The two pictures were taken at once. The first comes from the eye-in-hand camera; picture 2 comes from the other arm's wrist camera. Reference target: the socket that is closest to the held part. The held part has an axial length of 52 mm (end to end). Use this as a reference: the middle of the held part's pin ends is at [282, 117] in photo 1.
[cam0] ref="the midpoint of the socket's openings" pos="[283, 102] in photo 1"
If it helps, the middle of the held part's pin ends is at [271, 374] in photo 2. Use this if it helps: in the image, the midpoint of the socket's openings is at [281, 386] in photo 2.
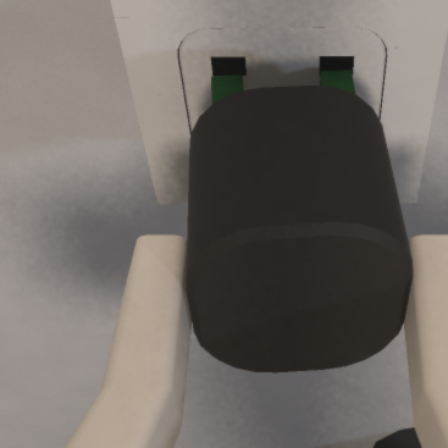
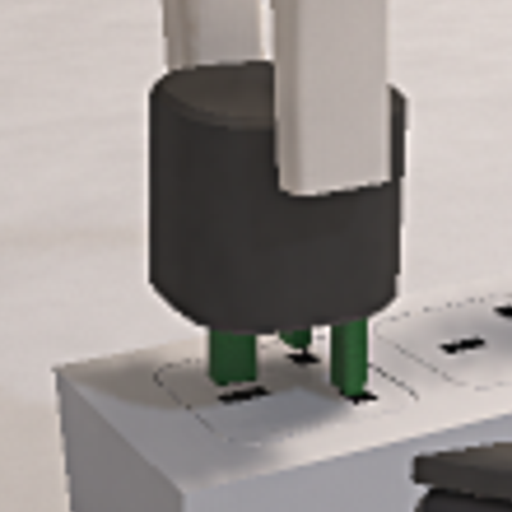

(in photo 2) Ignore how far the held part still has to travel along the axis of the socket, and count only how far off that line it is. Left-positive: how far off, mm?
2 mm
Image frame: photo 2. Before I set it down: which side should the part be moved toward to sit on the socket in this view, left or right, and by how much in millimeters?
Right, 2 millimeters
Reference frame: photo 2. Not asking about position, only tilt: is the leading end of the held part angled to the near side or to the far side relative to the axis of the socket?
Far side
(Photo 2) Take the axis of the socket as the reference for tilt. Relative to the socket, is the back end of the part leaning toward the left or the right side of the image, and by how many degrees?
Toward the right side, 4 degrees
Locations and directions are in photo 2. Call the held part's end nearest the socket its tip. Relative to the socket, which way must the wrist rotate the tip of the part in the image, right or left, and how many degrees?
Right, 4 degrees
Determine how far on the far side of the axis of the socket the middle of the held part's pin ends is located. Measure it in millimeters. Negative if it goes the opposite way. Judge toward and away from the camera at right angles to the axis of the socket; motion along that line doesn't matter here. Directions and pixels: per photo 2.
0
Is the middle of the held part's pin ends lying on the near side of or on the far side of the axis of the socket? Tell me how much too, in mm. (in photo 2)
0 mm
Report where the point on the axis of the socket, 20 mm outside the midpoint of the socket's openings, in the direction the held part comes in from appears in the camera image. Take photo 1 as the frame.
[282, 169]
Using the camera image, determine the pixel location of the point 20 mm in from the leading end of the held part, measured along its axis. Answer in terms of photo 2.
[273, 267]
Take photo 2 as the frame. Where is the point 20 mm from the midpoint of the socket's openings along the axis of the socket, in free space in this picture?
[275, 279]
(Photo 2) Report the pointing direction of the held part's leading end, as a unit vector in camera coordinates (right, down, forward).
[-0.07, 0.95, 0.30]
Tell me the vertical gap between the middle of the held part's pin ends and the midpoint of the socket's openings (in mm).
3 mm
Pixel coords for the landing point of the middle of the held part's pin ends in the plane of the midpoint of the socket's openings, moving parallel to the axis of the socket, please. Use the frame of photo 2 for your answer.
[272, 388]
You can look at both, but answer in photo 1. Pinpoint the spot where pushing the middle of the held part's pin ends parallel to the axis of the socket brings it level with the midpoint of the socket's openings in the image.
[282, 108]
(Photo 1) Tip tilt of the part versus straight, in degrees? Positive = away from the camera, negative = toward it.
+3°
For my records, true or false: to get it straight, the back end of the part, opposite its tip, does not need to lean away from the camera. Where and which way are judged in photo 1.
False
